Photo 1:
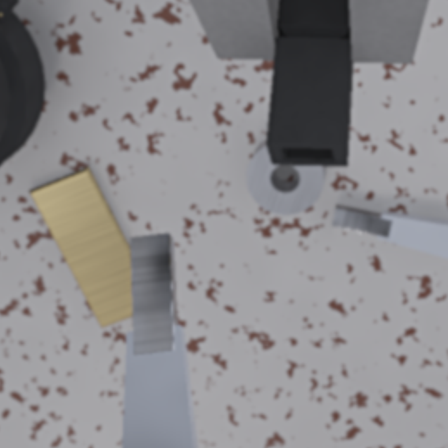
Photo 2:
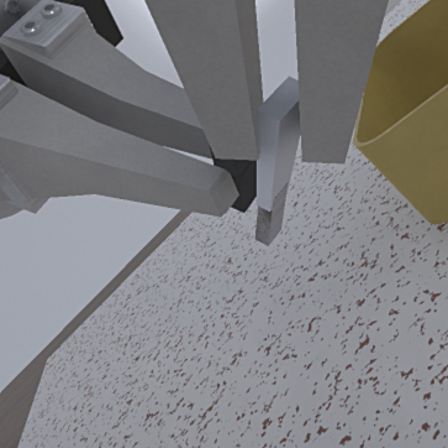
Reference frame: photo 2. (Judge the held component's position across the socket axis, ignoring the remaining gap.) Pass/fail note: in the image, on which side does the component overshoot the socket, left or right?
Right
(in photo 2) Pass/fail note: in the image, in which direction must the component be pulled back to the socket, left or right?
Left
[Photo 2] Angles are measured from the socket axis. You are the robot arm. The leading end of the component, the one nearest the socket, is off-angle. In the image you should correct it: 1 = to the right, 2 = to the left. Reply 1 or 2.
1
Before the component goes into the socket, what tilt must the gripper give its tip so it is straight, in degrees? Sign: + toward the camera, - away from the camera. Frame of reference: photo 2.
-4°
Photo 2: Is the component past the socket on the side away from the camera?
No
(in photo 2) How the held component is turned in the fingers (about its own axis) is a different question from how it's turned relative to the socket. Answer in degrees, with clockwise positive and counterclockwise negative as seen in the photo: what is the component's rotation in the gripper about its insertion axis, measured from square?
+26°
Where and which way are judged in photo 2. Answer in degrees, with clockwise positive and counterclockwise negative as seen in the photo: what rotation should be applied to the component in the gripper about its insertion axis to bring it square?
-26°
